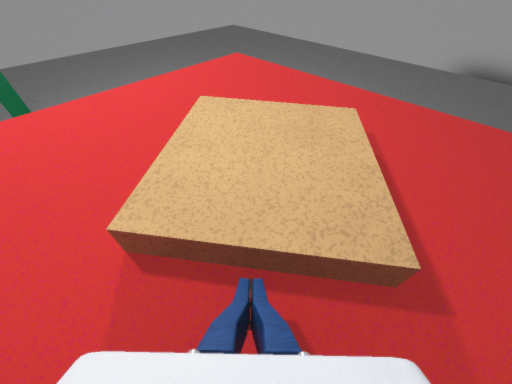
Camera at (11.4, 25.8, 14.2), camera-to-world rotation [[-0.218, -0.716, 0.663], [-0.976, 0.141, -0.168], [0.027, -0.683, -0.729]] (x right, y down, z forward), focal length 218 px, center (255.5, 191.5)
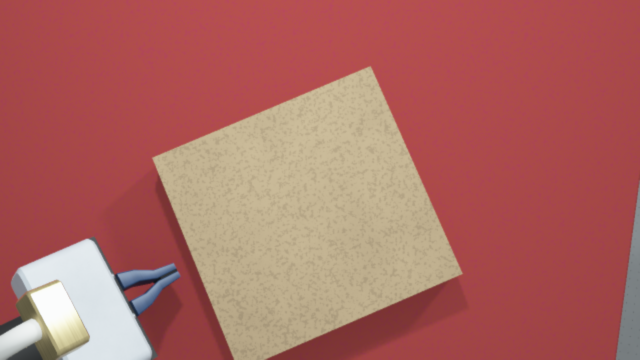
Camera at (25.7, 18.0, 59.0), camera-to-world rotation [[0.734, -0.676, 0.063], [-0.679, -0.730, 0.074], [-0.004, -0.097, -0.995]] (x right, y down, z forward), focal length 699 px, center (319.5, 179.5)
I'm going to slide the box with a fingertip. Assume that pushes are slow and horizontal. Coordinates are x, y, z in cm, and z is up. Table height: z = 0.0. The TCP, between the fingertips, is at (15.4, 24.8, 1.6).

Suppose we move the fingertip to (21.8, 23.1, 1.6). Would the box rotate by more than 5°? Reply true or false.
false
